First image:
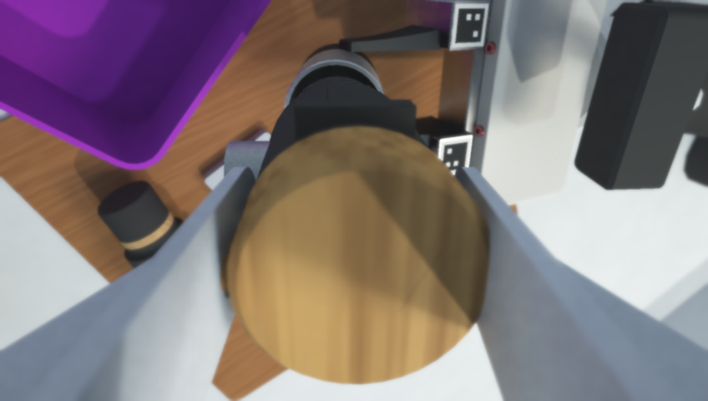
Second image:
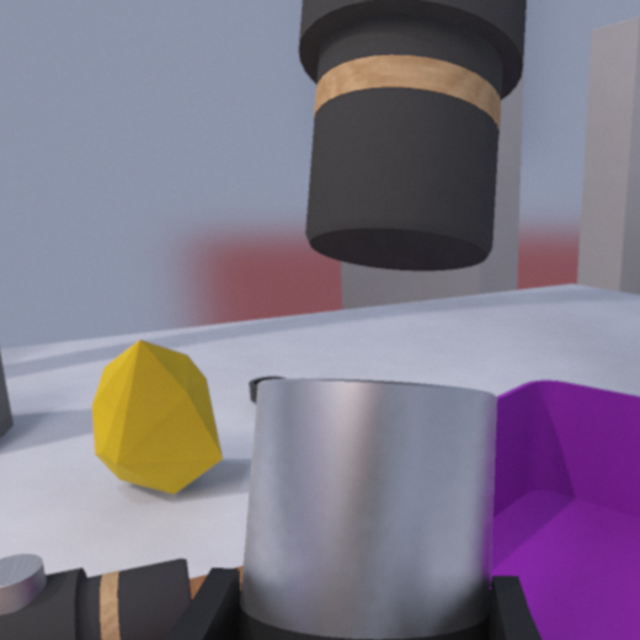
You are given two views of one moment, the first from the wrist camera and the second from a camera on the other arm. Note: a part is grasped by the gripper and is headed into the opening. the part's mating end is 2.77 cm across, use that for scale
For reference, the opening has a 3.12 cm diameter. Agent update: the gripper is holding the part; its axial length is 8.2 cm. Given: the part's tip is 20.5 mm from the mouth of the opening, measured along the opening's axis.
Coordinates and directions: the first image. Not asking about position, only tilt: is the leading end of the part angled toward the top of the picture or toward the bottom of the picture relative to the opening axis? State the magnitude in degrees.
1° down

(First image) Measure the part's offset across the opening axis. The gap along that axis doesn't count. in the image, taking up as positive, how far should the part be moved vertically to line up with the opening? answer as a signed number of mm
-1.8 mm

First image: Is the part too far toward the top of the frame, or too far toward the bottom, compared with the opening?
Too far toward the top
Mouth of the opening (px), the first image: [335, 113]
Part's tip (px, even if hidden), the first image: [337, 124]
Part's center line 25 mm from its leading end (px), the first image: [341, 151]
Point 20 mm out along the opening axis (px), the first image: [334, 130]
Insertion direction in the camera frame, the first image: [-0.02, -0.41, 0.91]
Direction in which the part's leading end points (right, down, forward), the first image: [-0.08, -0.40, 0.91]
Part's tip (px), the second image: [398, 252]
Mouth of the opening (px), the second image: [379, 390]
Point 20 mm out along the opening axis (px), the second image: [386, 256]
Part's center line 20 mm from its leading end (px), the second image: [407, 122]
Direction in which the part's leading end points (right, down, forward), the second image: [-0.06, 1.00, -0.07]
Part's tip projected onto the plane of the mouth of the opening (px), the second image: [391, 390]
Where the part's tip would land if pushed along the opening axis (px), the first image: [338, 108]

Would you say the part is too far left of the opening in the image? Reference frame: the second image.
No

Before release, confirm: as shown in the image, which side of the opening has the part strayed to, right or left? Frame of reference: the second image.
Right
